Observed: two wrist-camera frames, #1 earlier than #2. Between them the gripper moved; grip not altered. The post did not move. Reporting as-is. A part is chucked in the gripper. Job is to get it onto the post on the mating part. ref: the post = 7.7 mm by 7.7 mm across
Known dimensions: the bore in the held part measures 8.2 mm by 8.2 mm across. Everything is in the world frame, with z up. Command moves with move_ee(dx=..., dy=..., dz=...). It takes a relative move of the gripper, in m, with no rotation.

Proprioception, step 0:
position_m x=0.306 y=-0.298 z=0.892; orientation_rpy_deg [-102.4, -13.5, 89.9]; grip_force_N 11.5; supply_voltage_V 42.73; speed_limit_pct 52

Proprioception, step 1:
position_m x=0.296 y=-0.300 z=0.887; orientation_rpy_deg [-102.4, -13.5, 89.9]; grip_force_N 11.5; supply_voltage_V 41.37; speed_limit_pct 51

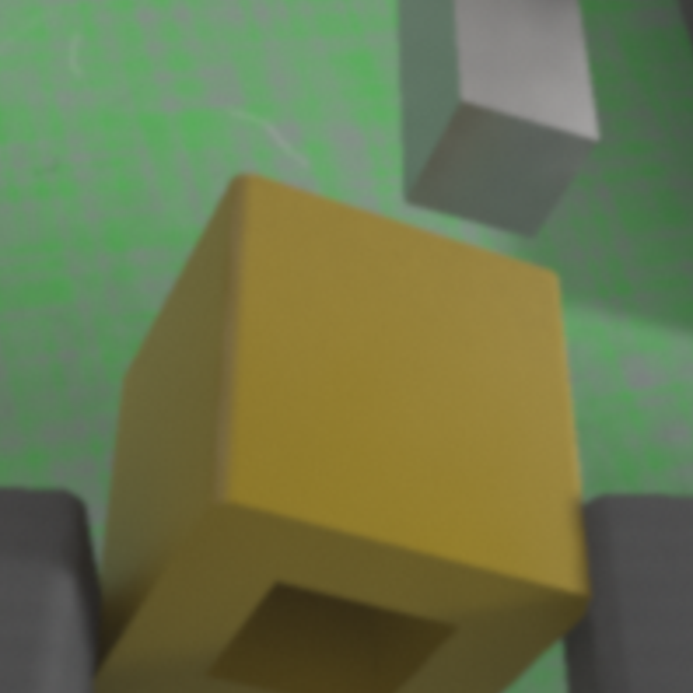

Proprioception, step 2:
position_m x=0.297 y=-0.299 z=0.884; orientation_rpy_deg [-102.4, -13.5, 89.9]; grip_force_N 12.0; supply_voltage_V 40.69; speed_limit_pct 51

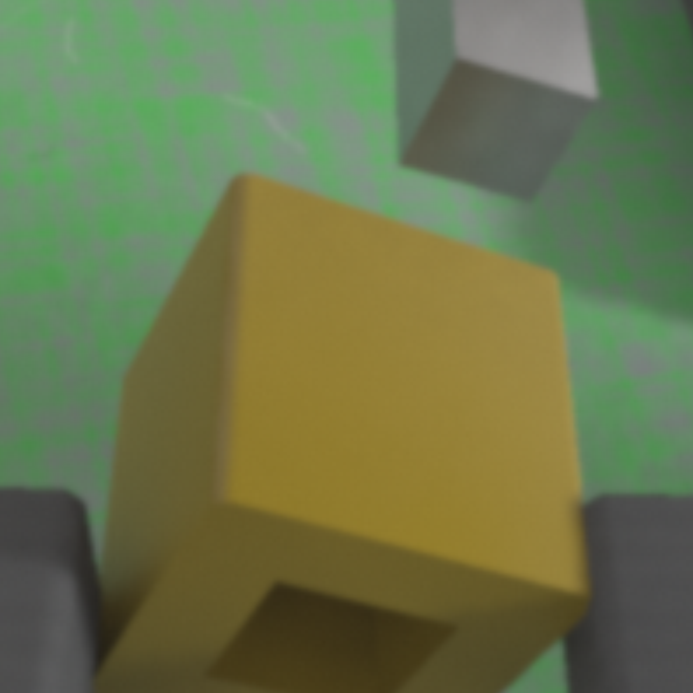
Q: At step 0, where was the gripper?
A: x=0.306 y=-0.298 z=0.892
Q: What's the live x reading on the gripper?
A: 0.297 m
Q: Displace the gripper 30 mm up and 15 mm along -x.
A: move_ee(dx=-0.015, dy=0.000, dz=0.030)
